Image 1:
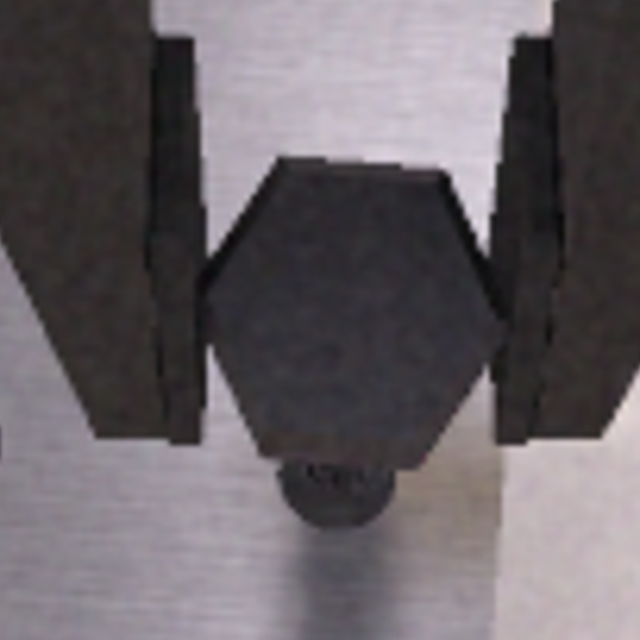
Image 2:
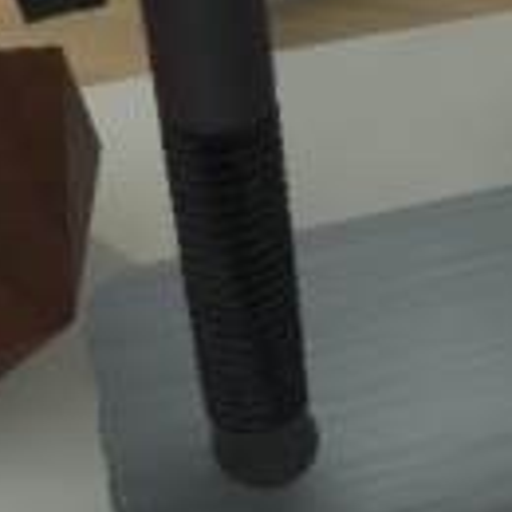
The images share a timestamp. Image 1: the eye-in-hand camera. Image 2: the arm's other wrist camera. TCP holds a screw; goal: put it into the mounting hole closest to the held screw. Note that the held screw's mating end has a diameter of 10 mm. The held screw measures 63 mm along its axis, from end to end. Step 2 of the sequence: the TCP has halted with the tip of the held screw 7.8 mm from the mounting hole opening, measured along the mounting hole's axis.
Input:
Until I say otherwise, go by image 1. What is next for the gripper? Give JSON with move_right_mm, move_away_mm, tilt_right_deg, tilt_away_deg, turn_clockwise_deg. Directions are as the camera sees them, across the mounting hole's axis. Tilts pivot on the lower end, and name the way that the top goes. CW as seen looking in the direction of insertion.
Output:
{"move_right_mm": -0.9, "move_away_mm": -0.1, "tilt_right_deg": 0, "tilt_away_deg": 21, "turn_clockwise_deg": 0}
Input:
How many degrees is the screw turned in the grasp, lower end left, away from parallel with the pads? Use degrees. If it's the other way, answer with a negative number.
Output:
-1
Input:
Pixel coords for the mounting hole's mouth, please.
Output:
(337, 475)
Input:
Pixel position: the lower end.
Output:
(348, 433)
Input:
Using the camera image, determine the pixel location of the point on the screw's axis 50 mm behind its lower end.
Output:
(350, 343)
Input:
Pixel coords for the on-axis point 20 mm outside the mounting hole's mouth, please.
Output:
(340, 362)
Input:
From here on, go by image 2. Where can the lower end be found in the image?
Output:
(256, 404)
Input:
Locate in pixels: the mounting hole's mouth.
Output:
(264, 439)
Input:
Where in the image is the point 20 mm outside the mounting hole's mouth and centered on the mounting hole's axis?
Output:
(267, 336)
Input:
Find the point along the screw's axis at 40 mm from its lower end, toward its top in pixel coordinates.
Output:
(206, 27)
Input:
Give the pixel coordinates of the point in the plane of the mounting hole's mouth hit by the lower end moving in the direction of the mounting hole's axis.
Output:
(256, 442)
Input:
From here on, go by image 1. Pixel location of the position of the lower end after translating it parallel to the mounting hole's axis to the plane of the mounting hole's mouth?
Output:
(347, 474)
